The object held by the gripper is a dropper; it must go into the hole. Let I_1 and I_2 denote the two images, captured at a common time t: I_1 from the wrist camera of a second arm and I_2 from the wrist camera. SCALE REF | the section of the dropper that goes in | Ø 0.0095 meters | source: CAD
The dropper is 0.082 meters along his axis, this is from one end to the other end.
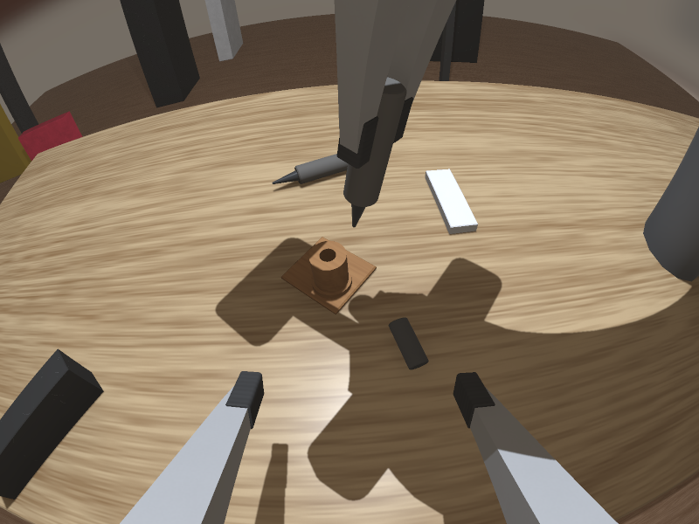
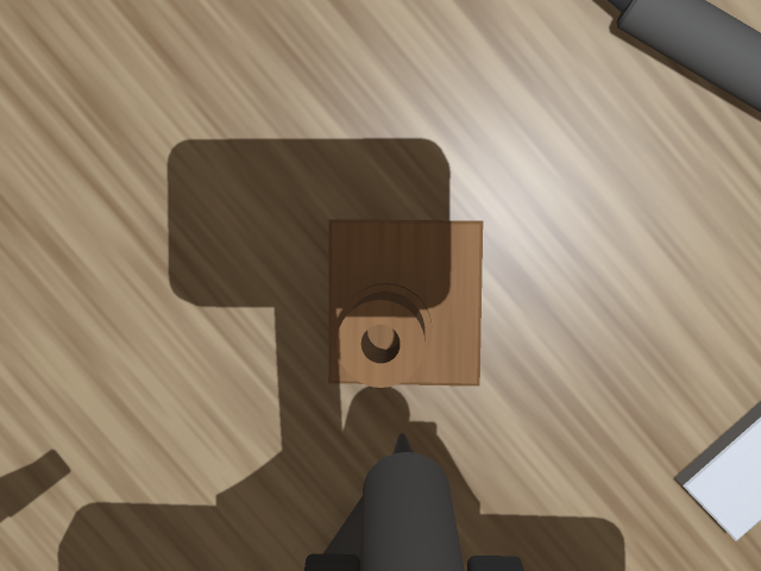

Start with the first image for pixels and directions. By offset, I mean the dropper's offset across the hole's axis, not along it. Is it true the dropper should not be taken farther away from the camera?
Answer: No
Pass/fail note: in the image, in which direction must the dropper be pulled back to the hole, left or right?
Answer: Left
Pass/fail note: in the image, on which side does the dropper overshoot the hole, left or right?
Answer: Right
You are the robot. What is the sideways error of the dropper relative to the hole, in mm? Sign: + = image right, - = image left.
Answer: +16 mm
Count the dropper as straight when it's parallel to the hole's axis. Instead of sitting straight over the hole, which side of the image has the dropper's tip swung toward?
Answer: Left
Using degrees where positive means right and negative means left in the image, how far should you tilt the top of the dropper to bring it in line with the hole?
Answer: -10°
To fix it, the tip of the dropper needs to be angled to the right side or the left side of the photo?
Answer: It needs to be angled to the right side.
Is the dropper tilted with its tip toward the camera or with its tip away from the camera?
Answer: It's tilted 4° with its tip away from the camera.
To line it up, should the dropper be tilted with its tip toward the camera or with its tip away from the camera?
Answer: Tilt it 4° with its tip toward the camera.
